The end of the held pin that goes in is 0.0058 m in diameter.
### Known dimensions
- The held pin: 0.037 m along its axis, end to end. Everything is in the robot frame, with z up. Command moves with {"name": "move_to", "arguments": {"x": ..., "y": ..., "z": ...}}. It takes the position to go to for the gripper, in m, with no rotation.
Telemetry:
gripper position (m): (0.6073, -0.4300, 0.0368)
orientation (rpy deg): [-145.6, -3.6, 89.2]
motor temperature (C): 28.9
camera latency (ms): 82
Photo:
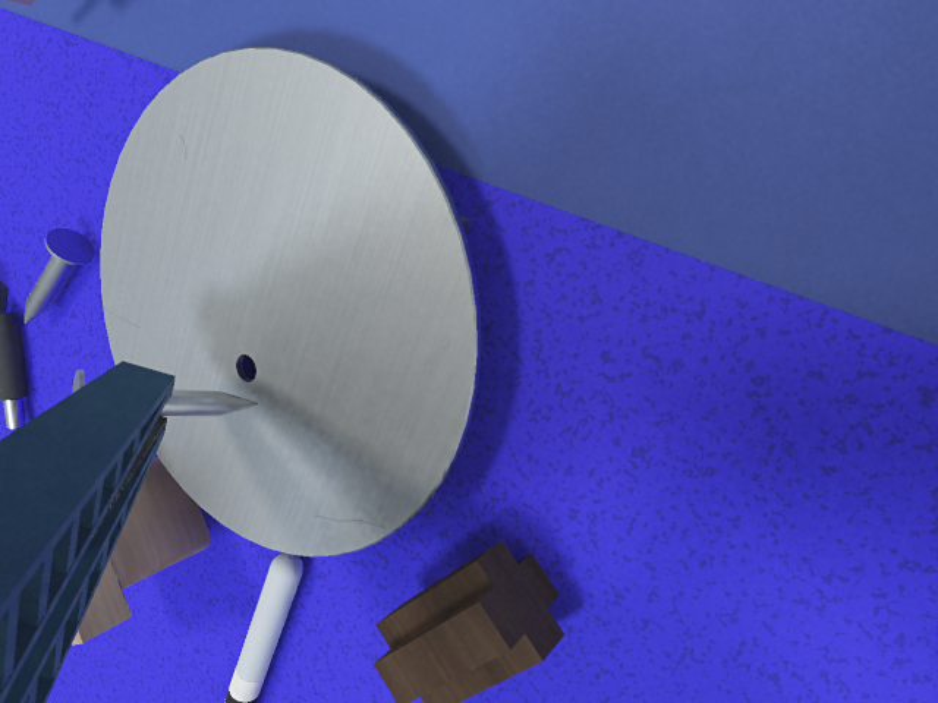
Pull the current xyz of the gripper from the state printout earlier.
(0.6073, -0.4300, 0.0368)
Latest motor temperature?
28.9 C
